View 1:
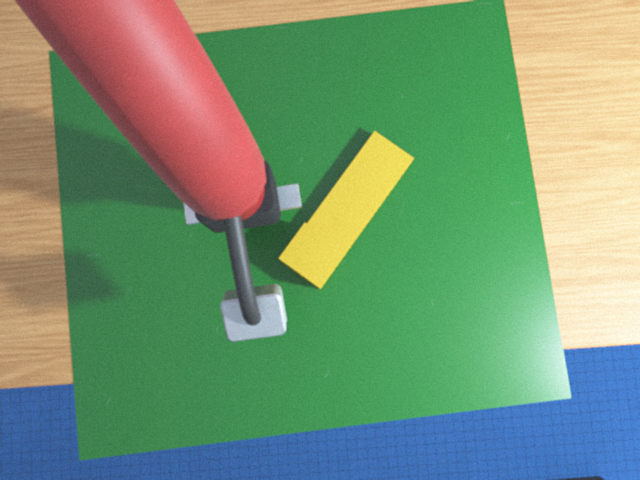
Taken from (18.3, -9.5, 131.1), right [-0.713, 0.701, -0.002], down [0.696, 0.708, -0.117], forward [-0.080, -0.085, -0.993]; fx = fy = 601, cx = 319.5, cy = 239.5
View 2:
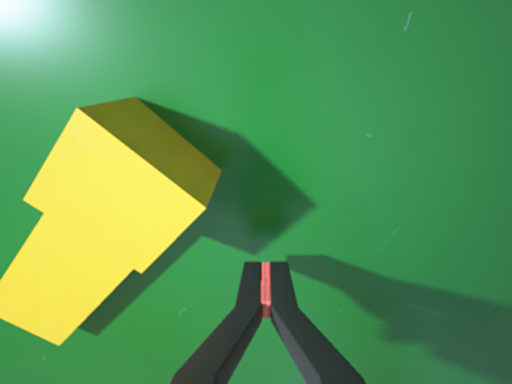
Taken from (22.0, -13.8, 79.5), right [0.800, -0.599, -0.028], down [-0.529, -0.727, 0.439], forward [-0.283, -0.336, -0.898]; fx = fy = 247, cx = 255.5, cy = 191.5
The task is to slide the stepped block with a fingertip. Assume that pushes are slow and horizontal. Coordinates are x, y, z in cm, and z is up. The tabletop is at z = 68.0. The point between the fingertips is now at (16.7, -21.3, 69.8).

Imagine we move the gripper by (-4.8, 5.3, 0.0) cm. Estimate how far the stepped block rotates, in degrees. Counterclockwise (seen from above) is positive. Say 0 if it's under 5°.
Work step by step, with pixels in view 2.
The push goes from (265, 269) to (124, 245).
In view 2, it goes mostly left.
The center of mass is at (98, 233). Projected to the push's height, it's at (92, 240).
The push's line passes through the center of mass.
Pushing left, through the center of mass, slides it with almost no turn.
Answer: 0

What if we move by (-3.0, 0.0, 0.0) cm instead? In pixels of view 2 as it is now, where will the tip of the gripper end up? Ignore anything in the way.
(221, 293)
